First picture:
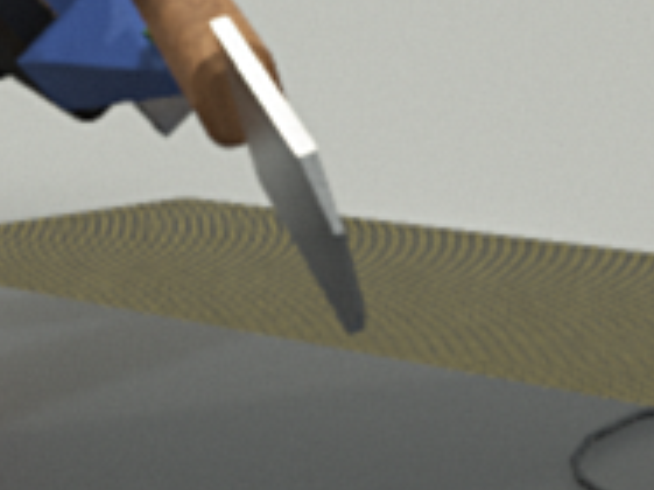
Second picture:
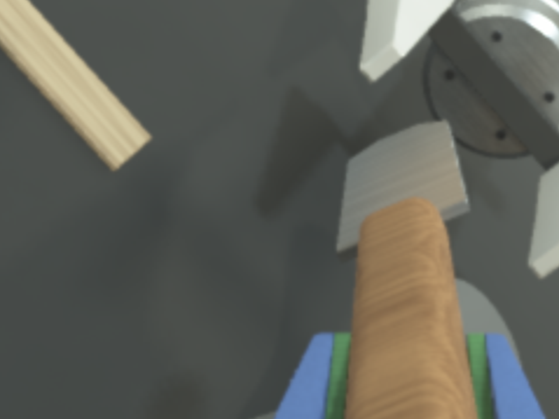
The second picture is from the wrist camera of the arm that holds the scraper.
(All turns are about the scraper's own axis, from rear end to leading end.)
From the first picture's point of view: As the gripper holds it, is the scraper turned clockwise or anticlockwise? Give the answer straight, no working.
clockwise
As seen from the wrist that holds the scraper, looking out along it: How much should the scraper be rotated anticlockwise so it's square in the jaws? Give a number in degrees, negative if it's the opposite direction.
-22.5
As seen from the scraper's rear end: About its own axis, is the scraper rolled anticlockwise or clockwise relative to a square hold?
anticlockwise
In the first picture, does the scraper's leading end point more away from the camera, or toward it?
toward
